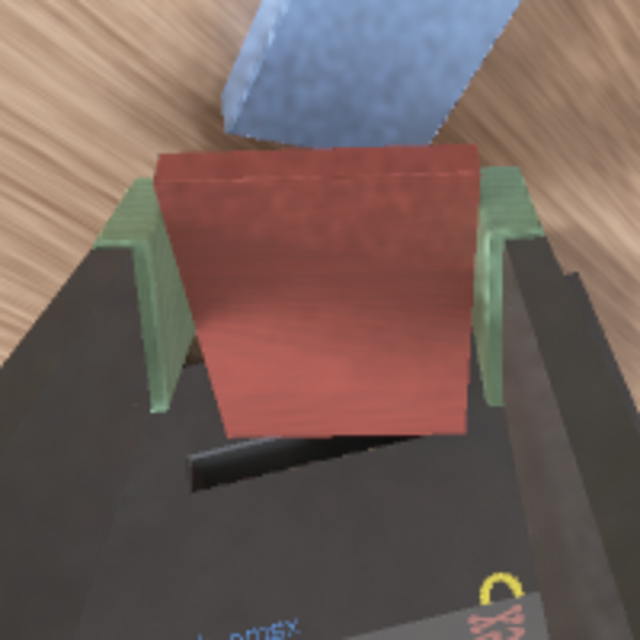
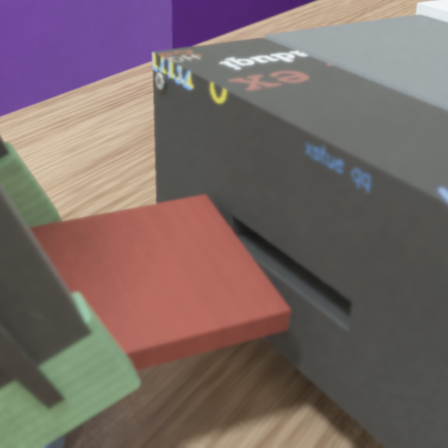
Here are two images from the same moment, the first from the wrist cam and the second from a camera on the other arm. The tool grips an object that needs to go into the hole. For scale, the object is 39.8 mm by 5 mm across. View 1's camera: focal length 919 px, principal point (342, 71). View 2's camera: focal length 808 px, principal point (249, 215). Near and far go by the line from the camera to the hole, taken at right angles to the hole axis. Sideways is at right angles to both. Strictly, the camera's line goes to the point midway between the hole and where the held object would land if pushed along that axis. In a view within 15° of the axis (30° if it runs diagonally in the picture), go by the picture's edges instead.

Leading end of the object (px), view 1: (345, 422)
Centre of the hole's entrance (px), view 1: (304, 446)
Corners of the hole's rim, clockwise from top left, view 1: (190, 458), (415, 403), (422, 434), (191, 490)
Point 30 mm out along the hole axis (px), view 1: (265, 357)
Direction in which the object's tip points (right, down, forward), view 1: [0.06, 0.74, 0.67]
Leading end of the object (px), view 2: (244, 256)
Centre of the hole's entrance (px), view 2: (283, 267)
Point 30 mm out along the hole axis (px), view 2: (149, 309)
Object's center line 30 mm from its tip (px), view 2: (102, 288)
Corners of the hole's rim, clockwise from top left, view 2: (230, 215), (349, 302), (347, 328), (230, 238)
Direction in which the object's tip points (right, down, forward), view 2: [0.89, -0.18, 0.41]
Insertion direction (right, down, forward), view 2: [0.84, -0.22, 0.50]
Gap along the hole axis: 4 mm
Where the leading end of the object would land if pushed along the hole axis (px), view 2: (261, 251)
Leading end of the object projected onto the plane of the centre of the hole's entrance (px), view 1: (349, 433)

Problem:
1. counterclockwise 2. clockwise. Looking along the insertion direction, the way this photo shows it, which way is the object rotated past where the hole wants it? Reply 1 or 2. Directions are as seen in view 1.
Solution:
2

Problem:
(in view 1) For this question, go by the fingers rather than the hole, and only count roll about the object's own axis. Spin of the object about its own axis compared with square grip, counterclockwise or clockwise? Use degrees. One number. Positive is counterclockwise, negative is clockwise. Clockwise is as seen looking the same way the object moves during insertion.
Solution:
0

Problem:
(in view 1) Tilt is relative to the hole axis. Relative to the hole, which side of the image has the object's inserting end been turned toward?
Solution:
Left

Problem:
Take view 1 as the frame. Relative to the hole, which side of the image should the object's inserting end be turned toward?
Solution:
Right
